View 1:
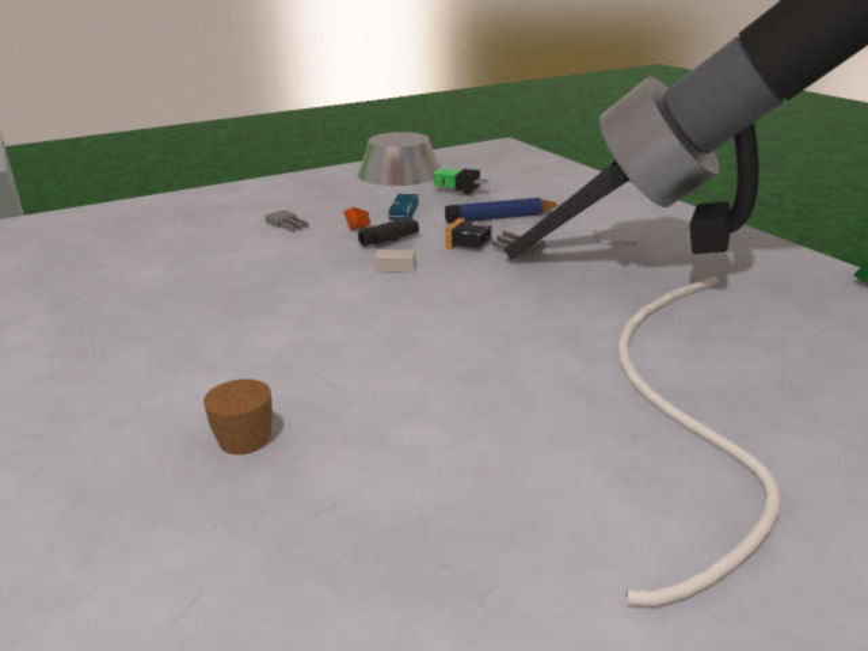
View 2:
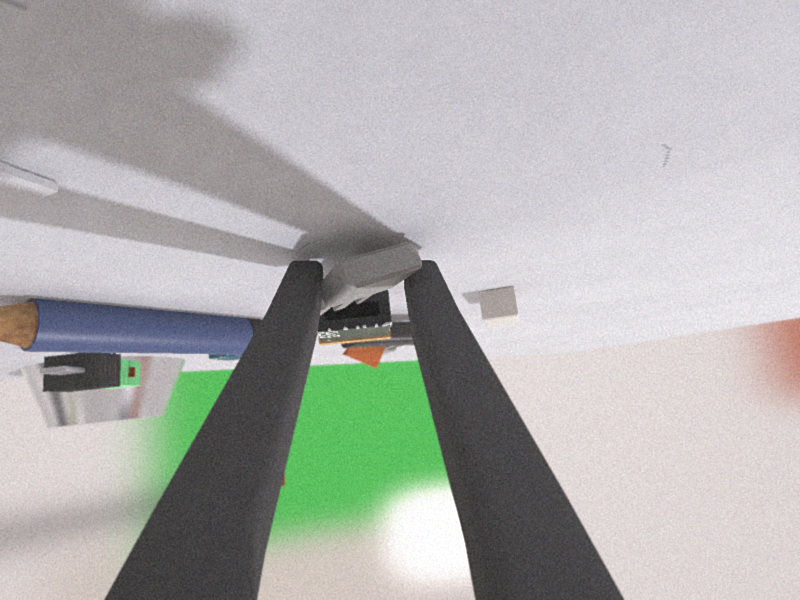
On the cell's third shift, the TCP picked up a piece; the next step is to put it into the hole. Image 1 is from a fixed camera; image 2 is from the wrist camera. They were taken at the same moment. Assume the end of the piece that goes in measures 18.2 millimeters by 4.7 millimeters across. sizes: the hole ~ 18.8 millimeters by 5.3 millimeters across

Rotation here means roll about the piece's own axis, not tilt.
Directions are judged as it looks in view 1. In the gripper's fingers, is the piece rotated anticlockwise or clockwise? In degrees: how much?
21° anticlockwise
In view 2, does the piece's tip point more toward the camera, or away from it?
Away
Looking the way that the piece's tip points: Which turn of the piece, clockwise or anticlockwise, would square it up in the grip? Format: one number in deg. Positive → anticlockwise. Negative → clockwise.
-21
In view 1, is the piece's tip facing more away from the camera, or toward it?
Away
